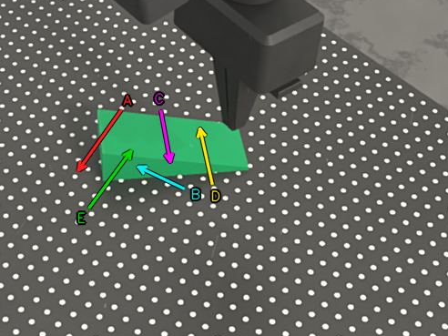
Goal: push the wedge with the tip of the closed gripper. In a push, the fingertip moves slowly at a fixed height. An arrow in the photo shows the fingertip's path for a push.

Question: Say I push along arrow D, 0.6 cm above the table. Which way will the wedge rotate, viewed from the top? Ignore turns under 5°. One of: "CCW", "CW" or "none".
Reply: CCW
